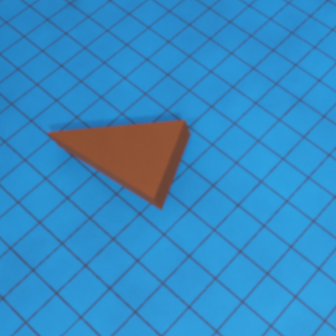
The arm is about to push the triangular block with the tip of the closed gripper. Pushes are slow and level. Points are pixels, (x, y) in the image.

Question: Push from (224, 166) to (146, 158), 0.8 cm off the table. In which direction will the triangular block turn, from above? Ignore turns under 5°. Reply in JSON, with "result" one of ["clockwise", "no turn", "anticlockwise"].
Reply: {"result": "no turn"}
